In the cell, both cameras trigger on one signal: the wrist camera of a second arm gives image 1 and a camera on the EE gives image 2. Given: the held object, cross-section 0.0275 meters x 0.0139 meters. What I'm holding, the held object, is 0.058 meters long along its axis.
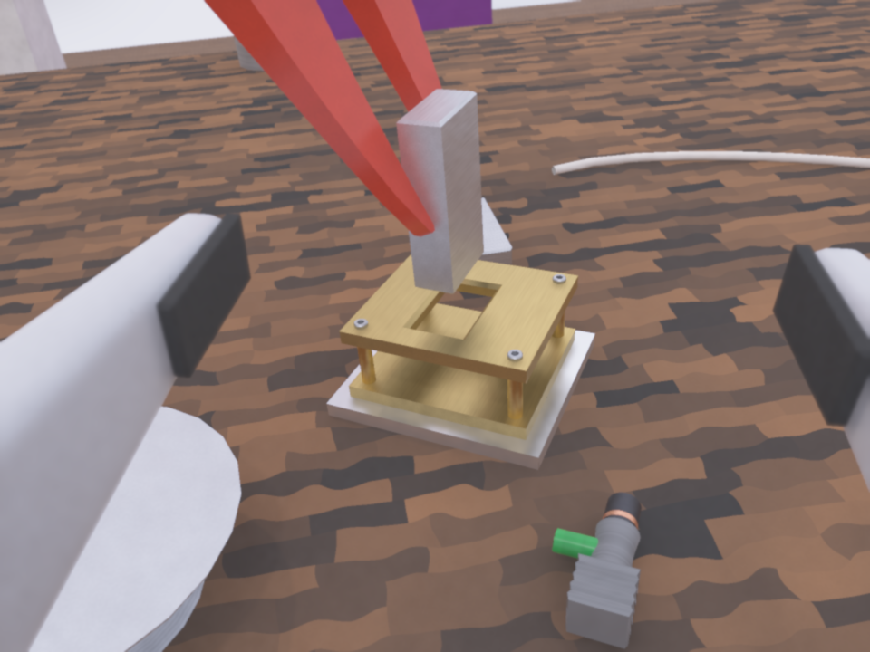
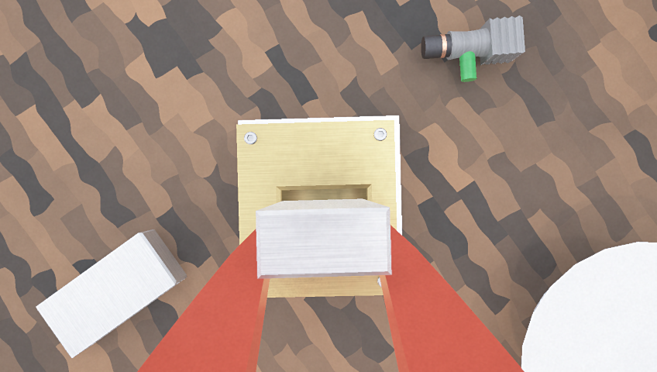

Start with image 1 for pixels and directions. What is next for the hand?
Swing the held object's tail end 2° further from the camera, pivoting on its leading end. Then guide it straight in.
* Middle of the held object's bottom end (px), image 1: (450, 270)
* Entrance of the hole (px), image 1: (454, 305)
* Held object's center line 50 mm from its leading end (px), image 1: (439, 130)
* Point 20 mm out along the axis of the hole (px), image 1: (451, 255)
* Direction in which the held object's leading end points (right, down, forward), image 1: [0.08, 0.80, 0.59]
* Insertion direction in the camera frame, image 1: [0.07, 0.83, 0.56]
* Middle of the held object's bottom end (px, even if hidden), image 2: (323, 219)
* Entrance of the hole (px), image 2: (324, 215)
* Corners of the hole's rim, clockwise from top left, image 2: (280, 190), (367, 188), (369, 240), (281, 242)
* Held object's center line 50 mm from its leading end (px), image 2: (323, 238)
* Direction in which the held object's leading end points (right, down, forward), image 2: [-0.02, 0.00, 1.00]
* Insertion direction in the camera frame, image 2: [0.02, 0.00, 1.00]
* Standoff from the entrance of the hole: 13.8 mm
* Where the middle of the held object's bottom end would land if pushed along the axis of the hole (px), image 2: (324, 216)
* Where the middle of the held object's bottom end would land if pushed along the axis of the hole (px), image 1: (452, 305)
